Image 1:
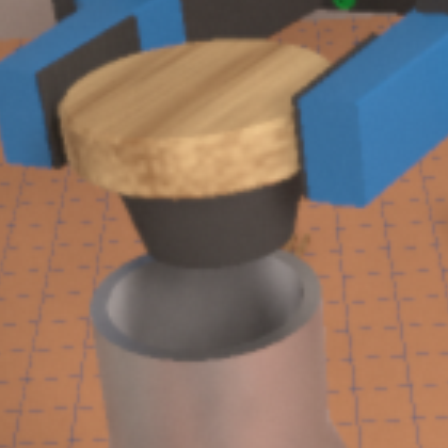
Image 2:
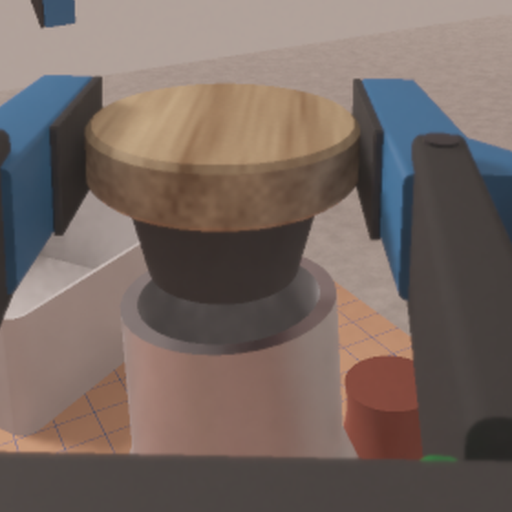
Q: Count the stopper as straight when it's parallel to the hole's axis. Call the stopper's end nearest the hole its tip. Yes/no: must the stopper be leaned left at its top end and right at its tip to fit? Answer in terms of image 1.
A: no
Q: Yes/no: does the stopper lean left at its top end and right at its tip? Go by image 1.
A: yes
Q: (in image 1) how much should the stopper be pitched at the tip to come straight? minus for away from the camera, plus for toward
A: -4°
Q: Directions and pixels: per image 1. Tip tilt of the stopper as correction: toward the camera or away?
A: As correction, the tip should be tilted 4° away from the camera.
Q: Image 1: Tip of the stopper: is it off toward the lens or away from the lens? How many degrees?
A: Toward the lens, 4°
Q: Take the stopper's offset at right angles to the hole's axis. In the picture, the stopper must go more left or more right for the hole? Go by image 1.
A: More left
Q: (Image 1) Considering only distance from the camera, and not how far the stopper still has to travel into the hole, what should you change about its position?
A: Move it closer to the camera
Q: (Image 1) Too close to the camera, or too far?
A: Too far.
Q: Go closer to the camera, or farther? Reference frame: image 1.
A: Closer.
